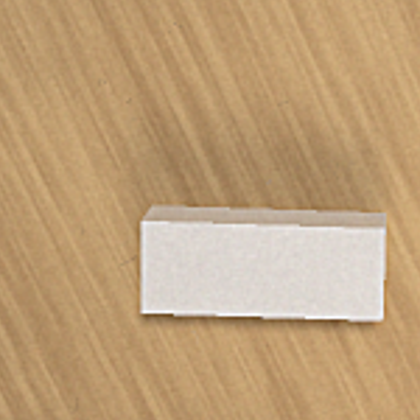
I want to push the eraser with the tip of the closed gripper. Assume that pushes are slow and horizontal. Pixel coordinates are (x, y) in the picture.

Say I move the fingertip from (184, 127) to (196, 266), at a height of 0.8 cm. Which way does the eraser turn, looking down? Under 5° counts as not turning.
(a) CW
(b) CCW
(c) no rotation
b
